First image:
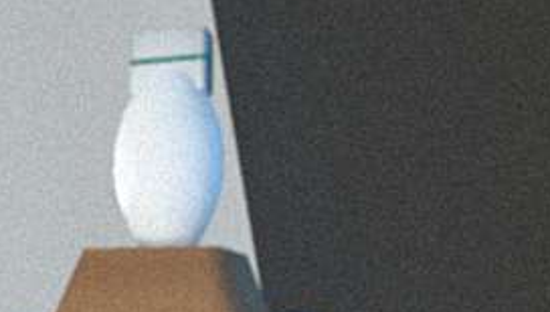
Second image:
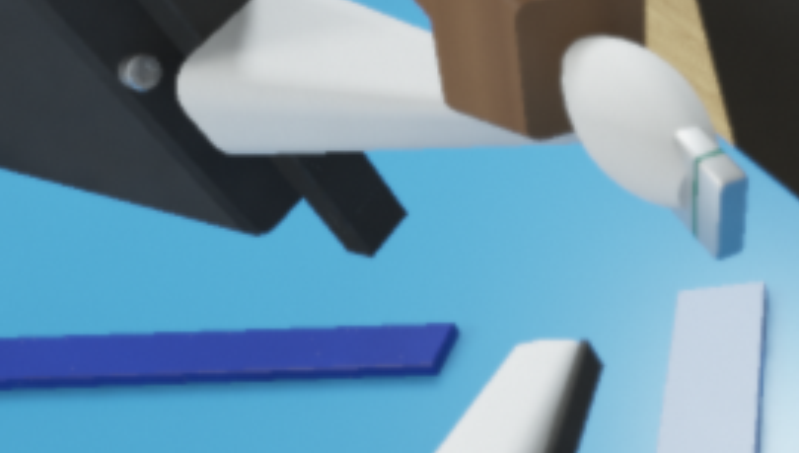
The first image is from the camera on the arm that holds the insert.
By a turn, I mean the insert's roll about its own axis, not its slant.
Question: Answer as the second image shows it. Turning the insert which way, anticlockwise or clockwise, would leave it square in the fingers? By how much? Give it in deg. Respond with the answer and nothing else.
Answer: Anticlockwise, 16 deg

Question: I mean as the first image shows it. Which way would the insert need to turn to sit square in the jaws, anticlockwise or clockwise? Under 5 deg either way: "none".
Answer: Clockwise

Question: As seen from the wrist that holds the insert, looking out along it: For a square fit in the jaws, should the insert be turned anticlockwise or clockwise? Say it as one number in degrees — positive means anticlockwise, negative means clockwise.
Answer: -16
